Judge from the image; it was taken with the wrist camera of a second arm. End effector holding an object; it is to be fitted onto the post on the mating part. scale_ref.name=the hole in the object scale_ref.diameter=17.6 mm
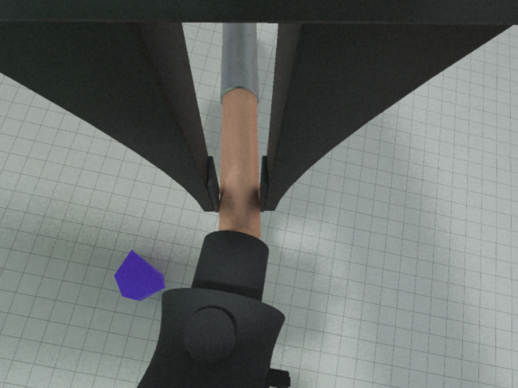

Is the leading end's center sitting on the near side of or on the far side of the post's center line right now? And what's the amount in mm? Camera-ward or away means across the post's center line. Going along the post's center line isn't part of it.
near side, 7 mm
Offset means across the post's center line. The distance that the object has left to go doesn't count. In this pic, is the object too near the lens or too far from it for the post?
Too near
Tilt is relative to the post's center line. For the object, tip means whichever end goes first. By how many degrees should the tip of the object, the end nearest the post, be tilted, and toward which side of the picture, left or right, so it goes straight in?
11° to the left
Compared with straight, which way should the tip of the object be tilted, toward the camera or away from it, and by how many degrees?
Toward the camera, 6°
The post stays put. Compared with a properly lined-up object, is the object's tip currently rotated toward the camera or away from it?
The tip is rotated 6° away from the camera.
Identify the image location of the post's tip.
(239, 235)
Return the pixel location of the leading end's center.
(236, 245)
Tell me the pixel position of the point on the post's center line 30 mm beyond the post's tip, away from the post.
(239, 318)
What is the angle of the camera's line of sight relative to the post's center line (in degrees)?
70°
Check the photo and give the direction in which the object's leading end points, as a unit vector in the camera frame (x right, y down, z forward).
[0.15, -0.83, 0.54]
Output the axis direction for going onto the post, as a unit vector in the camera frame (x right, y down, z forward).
[-0.03, -0.89, 0.45]
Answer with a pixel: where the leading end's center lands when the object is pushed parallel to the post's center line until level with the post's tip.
(236, 229)
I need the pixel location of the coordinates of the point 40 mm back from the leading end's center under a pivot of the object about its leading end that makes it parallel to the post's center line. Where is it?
(236, 373)
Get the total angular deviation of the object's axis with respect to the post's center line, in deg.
12°
